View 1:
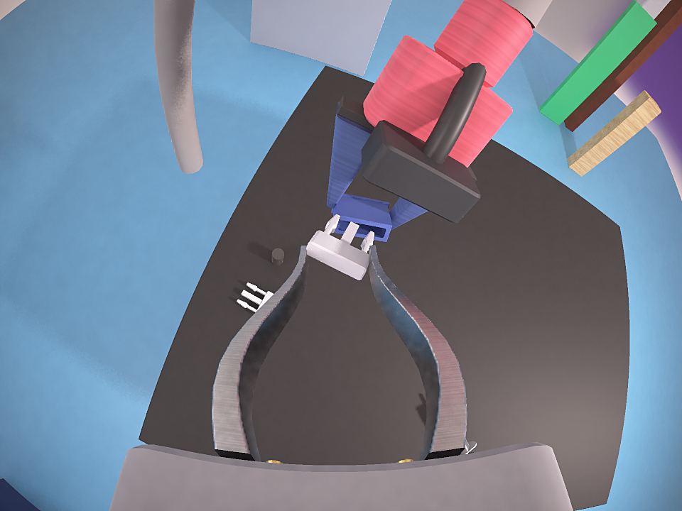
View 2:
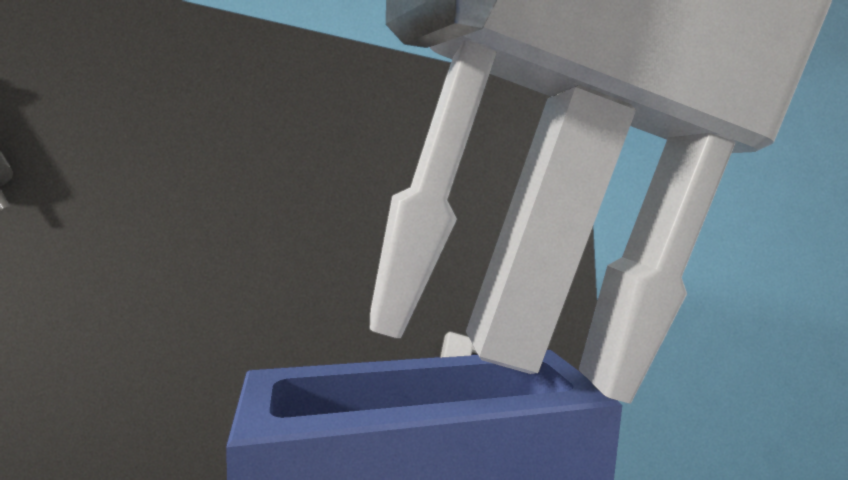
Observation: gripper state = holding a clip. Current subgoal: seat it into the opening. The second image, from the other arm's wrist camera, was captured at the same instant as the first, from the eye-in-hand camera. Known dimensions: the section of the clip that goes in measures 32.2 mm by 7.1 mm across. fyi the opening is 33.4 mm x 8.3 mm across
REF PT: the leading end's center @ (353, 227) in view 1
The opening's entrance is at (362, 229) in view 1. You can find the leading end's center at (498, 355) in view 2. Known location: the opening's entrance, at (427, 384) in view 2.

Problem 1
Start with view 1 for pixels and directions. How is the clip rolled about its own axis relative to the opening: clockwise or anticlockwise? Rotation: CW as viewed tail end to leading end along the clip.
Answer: Clockwise
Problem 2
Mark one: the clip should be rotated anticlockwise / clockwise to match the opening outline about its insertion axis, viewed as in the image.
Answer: anticlockwise
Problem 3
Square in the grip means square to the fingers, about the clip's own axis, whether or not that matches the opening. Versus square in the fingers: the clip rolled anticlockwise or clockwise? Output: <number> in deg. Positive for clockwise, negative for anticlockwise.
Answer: +21.4
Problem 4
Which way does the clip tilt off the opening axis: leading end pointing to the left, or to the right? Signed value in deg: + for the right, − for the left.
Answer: +14.7
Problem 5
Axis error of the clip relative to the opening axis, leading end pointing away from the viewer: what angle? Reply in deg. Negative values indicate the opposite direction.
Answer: +6.7
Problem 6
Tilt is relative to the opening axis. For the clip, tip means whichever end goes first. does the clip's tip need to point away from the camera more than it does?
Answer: no
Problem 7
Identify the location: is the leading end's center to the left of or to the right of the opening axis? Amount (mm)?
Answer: Left, 6.0 mm
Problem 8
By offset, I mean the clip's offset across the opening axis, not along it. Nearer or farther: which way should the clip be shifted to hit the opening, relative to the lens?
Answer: Farther
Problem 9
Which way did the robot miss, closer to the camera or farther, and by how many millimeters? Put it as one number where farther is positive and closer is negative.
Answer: -4.7 mm
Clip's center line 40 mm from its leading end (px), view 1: (336, 257)
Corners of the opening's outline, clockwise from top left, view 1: (340, 219), (386, 228), (383, 238), (337, 229)
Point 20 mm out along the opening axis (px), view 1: (363, 245)
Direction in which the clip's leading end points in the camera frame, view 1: [0.26, -0.50, 0.82]
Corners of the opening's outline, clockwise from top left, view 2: (273, 379), (542, 359), (579, 389), (268, 419)
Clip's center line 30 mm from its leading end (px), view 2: (595, 85)
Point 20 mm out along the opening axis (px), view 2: (434, 207)
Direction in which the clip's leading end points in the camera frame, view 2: [-0.31, 0.94, 0.11]
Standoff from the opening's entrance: 4.2 mm
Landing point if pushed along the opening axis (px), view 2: (495, 391)
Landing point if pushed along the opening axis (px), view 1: (353, 224)
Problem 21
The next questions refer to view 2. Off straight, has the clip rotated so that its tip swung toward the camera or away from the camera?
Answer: Toward the camera
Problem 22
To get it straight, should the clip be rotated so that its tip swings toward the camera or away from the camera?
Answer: Away from the camera
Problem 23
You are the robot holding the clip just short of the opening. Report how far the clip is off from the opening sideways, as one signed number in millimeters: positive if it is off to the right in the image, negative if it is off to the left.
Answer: +7.6 mm
